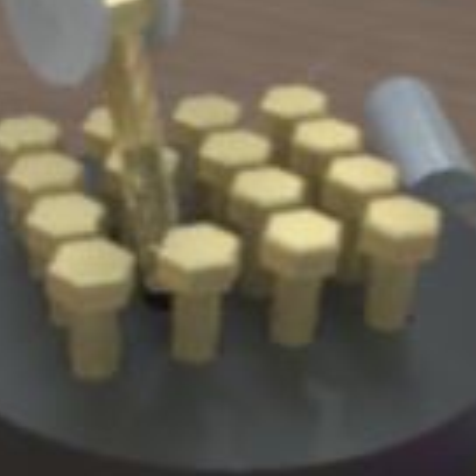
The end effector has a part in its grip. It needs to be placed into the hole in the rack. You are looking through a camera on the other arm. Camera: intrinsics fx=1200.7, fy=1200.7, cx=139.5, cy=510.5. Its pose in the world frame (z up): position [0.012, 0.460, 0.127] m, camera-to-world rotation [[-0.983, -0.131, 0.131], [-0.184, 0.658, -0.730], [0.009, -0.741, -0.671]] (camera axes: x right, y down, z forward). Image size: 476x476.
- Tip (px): [168, 279]
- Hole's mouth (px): [166, 298]
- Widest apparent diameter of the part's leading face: 42 px
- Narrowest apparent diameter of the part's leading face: 23 px
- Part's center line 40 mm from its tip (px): [123, 70]
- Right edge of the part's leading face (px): [189, 276]
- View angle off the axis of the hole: 57.9°
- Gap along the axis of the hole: 3 mm
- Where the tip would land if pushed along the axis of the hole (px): [167, 294]
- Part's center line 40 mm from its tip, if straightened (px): [174, 61]
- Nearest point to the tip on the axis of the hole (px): [167, 282]

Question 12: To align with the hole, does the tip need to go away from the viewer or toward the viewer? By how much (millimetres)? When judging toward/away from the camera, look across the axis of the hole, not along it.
Toward, 1 mm

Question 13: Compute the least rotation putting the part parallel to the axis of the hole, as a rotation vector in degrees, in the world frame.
[5, -11, 0]

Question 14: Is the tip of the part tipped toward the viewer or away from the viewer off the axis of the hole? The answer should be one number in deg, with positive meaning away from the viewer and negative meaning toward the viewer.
+3.0

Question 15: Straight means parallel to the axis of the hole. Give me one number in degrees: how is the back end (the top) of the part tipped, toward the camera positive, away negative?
+3.0°

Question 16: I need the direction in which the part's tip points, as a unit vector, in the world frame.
[-0.19, -0.08, -0.98]

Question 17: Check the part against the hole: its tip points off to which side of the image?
Right
